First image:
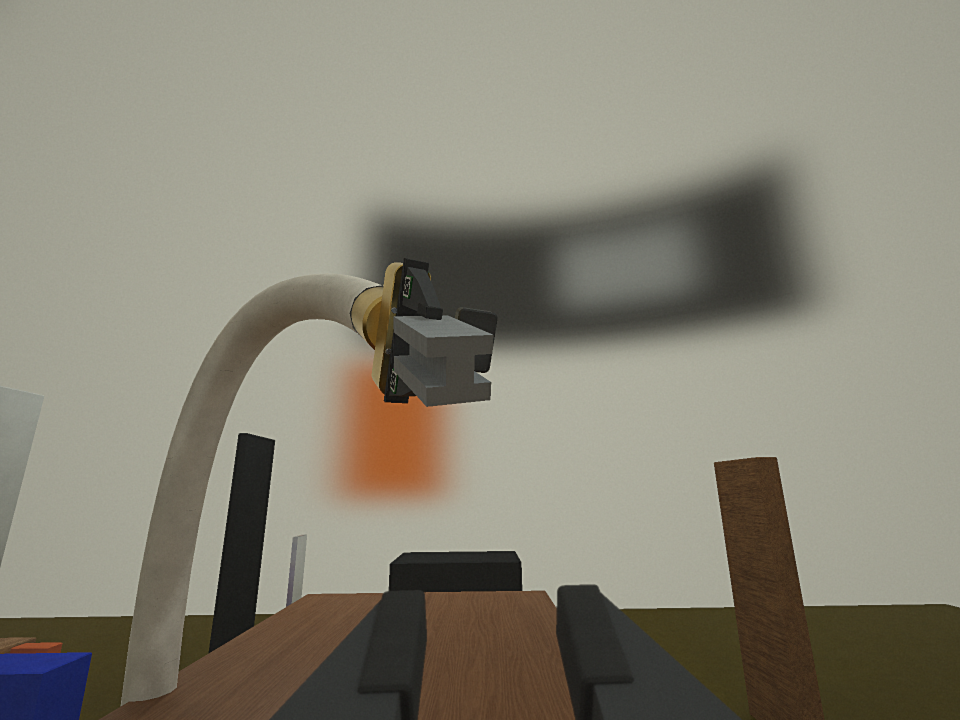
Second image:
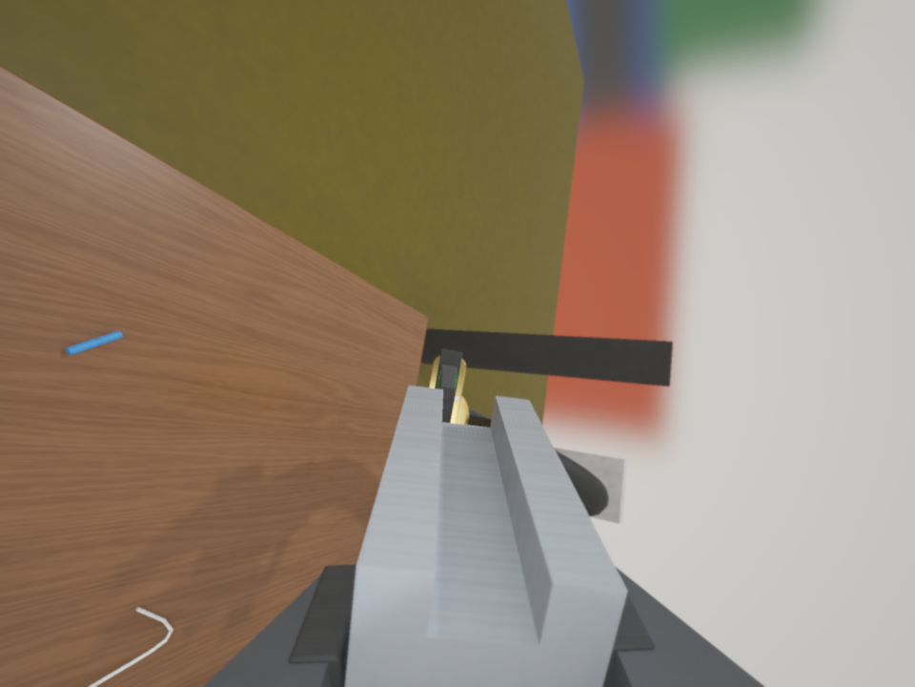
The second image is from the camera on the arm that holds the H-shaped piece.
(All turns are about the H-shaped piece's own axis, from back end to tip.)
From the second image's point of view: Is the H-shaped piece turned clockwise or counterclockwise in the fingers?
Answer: clockwise
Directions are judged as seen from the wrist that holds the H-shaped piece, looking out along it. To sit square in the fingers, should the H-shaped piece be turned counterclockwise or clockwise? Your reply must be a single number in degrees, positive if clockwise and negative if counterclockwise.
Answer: -9
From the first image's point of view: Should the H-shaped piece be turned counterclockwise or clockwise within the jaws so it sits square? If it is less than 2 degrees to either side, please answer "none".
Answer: clockwise
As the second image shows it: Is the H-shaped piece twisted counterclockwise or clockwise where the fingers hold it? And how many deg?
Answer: clockwise, 9 degrees
